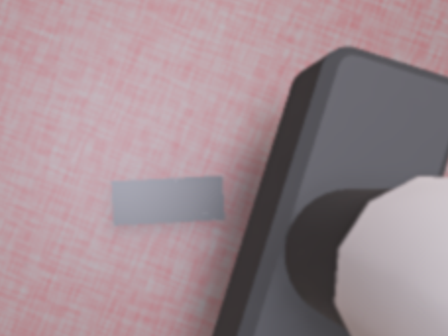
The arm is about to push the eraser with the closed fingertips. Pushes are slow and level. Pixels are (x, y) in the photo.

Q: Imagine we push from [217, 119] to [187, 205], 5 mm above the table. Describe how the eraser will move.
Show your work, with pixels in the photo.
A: In the photo, it goes mostly down.
The center of mass is at [167, 200].
The push's line passes right of the center of mass.
Pushing down, right of the center of mass, turns it clockwise.
Answer: It slides, and turns clockwise by about 35° (seen from above).
